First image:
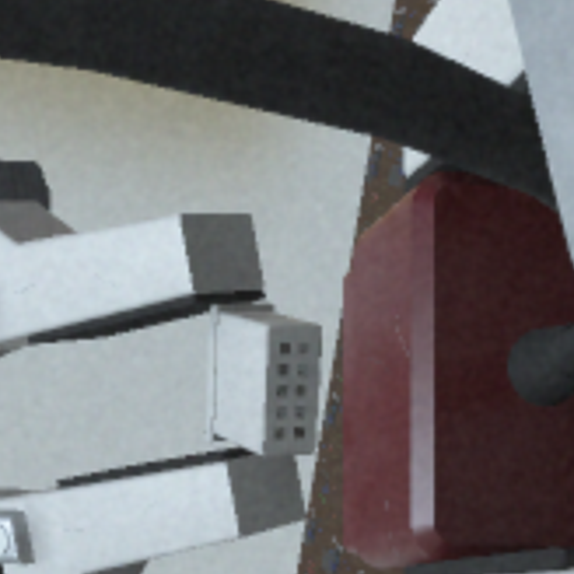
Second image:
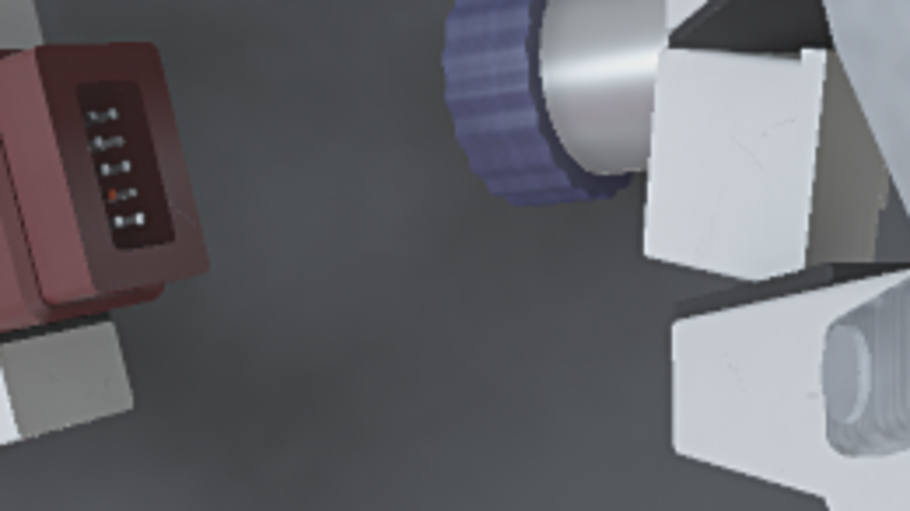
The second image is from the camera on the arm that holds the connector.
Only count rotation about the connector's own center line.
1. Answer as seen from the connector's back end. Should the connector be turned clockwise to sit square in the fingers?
yes
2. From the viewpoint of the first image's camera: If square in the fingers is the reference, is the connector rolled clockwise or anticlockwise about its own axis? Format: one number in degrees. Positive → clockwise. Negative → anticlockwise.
8
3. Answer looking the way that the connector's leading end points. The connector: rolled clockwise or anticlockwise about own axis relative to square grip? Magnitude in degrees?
8° anticlockwise
